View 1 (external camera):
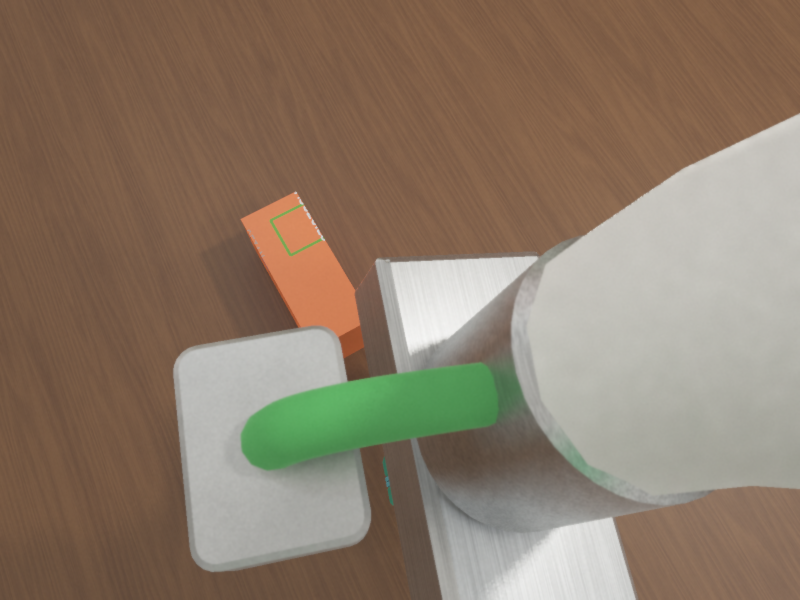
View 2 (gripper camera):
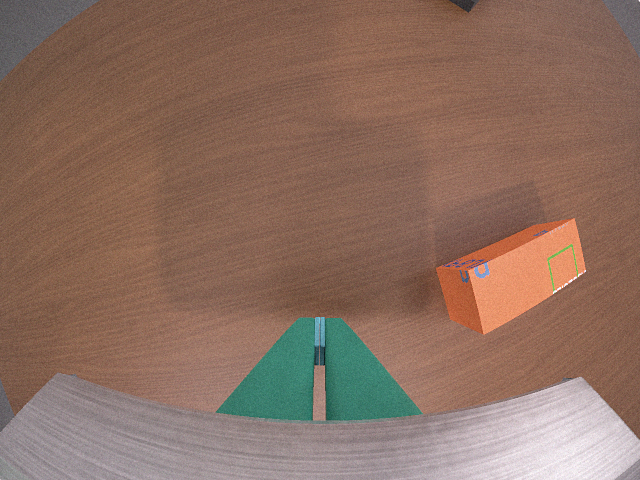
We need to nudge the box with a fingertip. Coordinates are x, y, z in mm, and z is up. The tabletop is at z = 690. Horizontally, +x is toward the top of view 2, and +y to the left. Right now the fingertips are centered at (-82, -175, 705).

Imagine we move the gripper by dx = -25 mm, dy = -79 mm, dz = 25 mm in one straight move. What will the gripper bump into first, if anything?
Nothing
